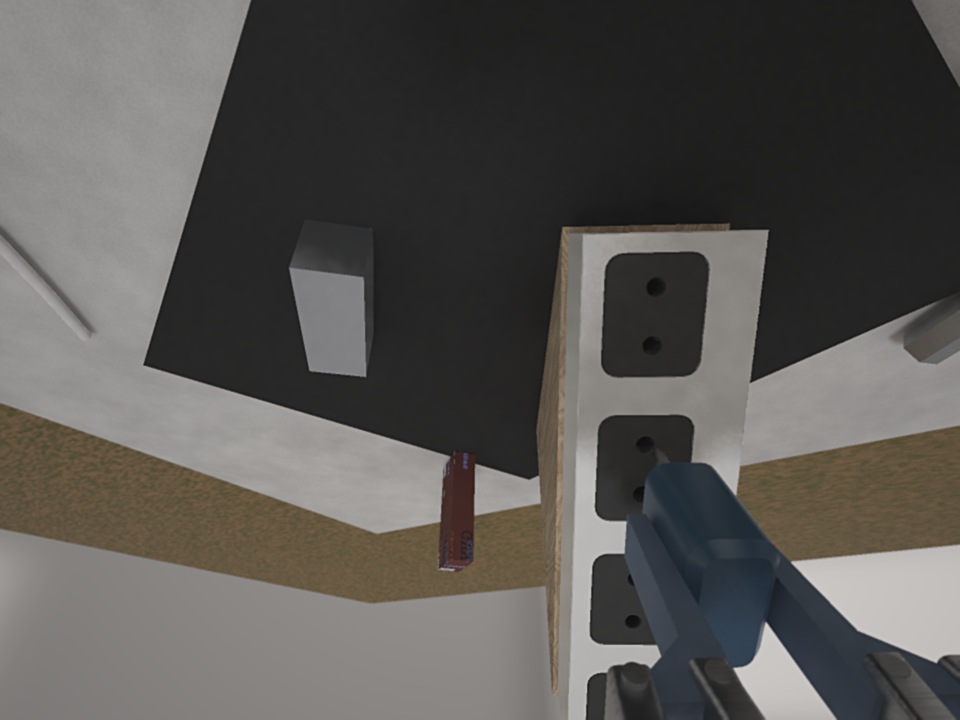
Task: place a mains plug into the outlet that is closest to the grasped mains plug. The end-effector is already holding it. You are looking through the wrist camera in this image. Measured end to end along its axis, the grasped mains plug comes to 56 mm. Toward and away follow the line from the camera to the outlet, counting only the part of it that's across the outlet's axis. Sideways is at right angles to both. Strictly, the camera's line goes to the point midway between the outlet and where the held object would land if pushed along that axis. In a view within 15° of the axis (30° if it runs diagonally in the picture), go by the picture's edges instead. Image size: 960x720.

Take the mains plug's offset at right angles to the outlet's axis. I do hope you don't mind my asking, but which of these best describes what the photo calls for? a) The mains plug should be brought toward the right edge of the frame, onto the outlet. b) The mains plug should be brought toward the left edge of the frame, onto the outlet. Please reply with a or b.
b
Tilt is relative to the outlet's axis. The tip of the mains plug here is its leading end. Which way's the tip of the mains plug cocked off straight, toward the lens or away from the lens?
Toward
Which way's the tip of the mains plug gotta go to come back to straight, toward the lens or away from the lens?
Away
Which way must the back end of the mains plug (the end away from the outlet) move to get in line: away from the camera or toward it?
Toward it
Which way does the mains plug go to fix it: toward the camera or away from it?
Toward the camera, 2 mm.
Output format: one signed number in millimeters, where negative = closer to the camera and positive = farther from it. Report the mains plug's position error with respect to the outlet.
2
